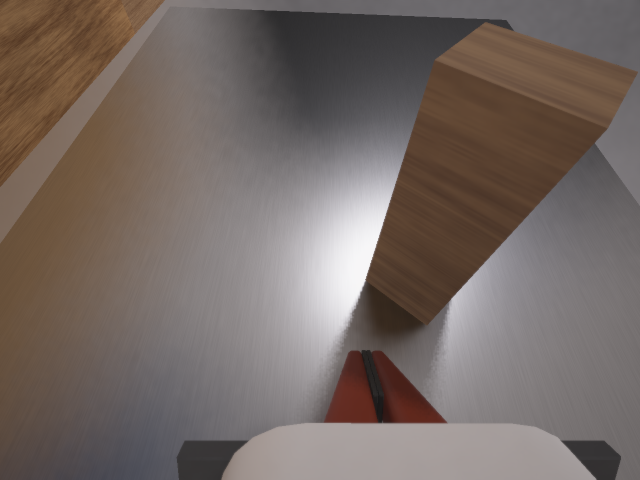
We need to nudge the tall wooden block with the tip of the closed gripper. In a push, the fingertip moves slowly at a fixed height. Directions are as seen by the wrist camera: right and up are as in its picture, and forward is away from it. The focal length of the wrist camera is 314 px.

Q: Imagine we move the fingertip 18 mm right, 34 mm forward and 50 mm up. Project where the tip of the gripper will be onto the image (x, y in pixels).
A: (388, 248)

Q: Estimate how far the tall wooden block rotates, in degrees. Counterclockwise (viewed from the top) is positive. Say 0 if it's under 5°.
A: -27
